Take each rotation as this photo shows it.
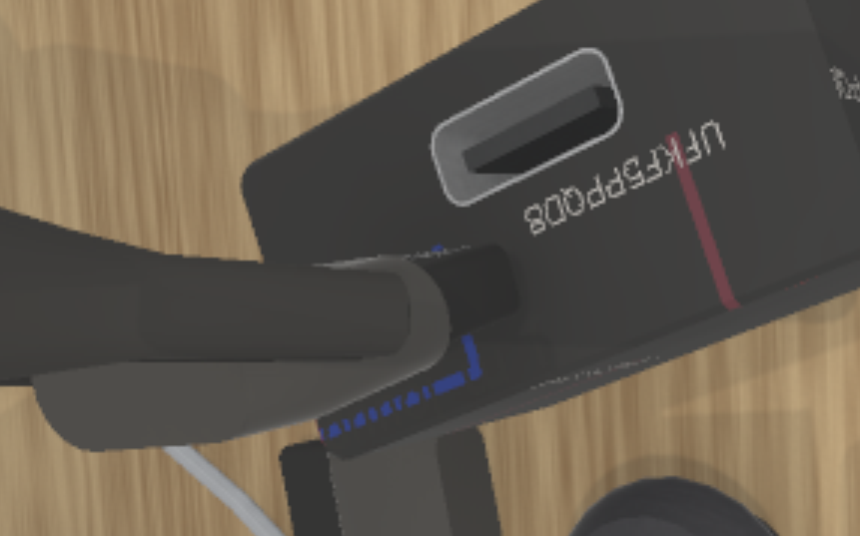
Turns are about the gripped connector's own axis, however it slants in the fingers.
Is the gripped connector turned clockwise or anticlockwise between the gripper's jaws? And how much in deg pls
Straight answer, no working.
clockwise, 0.7°
